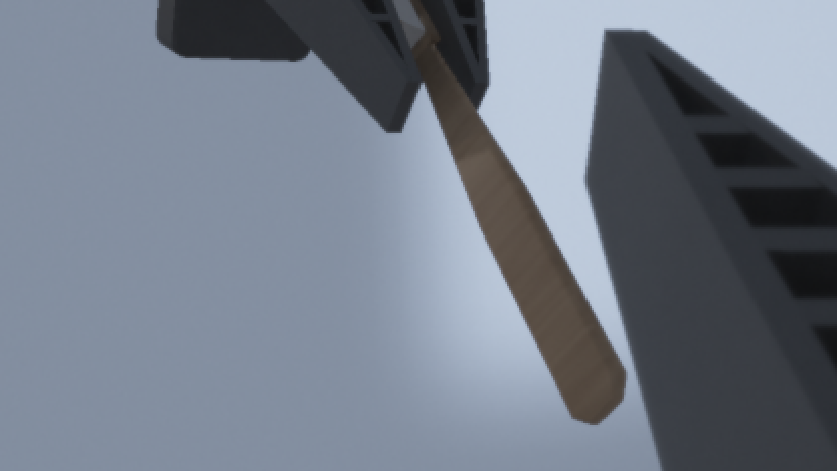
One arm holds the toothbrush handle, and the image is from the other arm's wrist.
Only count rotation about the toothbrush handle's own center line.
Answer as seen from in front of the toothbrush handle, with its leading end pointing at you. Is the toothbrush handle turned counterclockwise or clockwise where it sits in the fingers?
clockwise
